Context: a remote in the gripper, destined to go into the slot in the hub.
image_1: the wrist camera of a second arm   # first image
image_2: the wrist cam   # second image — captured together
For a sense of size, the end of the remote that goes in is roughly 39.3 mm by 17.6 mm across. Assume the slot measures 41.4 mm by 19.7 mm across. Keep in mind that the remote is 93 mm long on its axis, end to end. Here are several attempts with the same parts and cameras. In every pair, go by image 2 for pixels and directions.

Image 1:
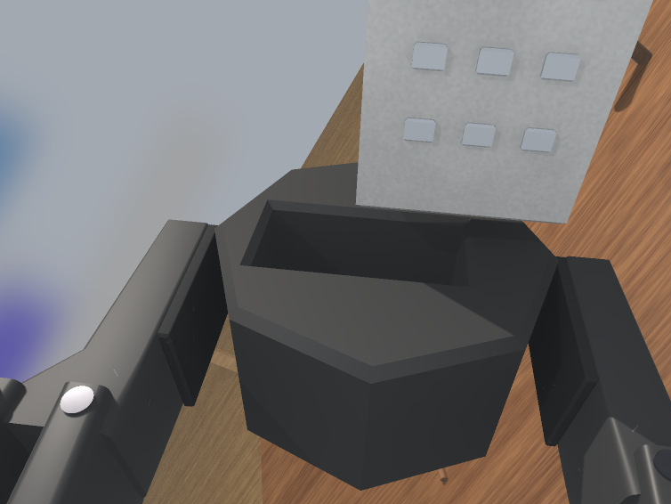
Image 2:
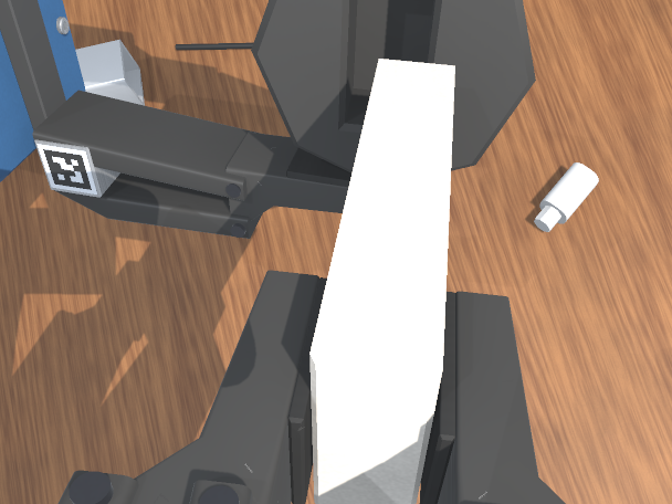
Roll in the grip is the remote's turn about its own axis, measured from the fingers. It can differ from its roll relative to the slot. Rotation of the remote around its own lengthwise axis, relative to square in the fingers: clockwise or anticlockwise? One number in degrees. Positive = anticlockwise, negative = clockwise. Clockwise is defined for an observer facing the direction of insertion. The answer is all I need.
1
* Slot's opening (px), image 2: (387, 50)
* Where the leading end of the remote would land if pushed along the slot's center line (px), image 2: (411, 122)

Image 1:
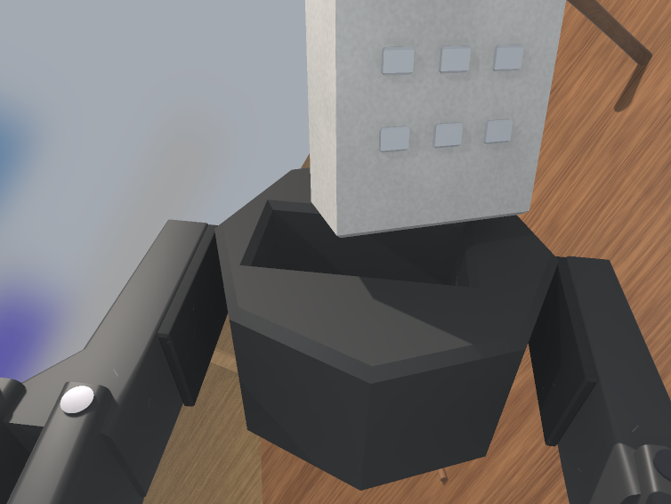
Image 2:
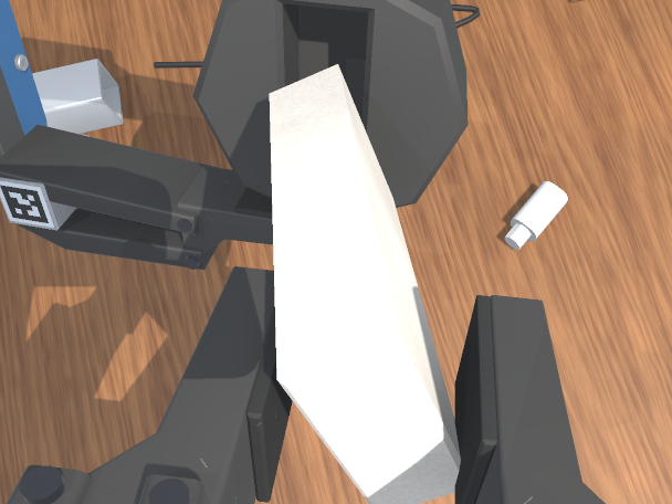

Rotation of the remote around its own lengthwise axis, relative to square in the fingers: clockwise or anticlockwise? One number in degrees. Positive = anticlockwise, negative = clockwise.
25
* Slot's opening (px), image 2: (323, 97)
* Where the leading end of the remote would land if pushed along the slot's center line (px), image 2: (338, 137)

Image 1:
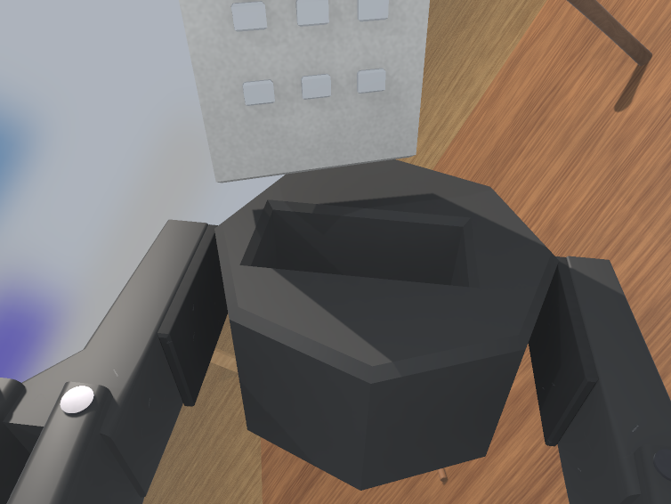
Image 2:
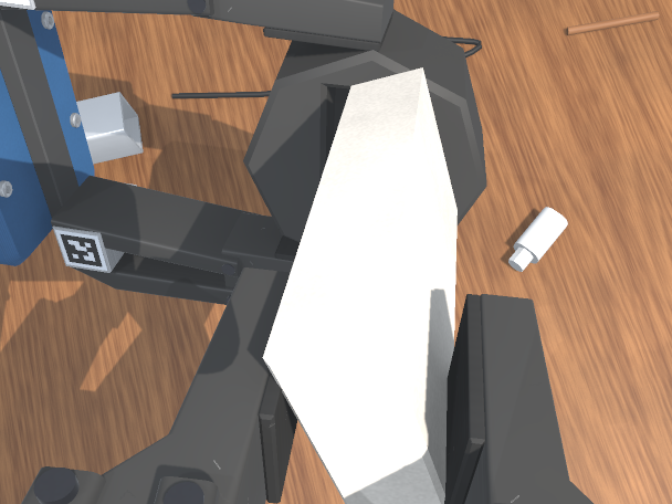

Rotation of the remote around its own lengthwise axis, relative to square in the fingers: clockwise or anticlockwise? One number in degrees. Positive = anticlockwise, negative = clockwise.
21
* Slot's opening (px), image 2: (359, 163)
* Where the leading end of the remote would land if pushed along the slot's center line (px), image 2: (409, 126)
